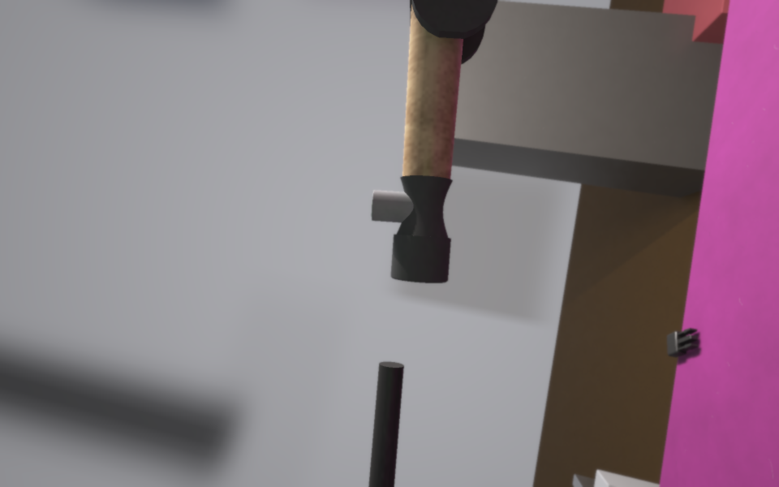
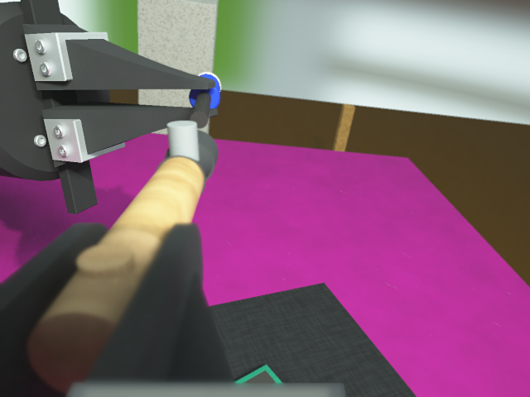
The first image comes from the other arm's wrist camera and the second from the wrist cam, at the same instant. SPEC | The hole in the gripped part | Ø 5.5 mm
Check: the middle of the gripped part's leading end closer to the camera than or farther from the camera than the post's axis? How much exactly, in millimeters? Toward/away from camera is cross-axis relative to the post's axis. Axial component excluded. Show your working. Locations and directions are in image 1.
Image 1: leading end at [419, 279], post at [391, 364]
Image 2: leading end at [195, 151], post at [199, 120]
Let g be the gap along the axis, d the offset away from image 1's camera, and s the offset to the right in image 1
s ≈ 4.3 mm
In image 1 it looks 17.4 mm out along the axis: 0.98 g + 0.21 d - 0.01 s = 17.4
In image 2 it looks 0.9 mm across the axis (right is positive): 0.97 d + 0.26 s = 0.9
Solving: g = 17.8 mm, d = -0.2 mm
=> 0.2 mm closer
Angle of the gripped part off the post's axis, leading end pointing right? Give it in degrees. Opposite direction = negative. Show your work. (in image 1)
Leading end at [419, 279]
30 mm back along its center line: [429, 134]
If it were straight, that would be at [430, 138]
The difference has a component of 1.4 px left
At about 4.79 px/mm, that's 1.4 / 4.79 = 0.3 mm
Its rear end leans asin(0.3 / 30) = 1° that way, so its leading end points right
=> 1
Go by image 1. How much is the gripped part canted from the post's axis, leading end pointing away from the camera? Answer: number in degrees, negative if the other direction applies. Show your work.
If it were straight, the gripped part would be seen about 89° from end-on
It's seen about 84° from end-on
Its rear end leans 89 - 84 = 5° closer to the camera, so its leading end points farther from the camera
=> 5
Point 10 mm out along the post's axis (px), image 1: [395, 315]
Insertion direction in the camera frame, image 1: [-0.08, 0.99, -0.06]
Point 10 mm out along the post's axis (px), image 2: [197, 128]
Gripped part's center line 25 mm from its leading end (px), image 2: [176, 186]
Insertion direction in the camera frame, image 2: [-0.09, -0.40, 0.91]
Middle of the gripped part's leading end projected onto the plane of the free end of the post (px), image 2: [199, 134]
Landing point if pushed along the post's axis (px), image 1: [412, 366]
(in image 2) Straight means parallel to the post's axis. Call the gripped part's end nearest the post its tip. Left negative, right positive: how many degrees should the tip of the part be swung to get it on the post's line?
-5°
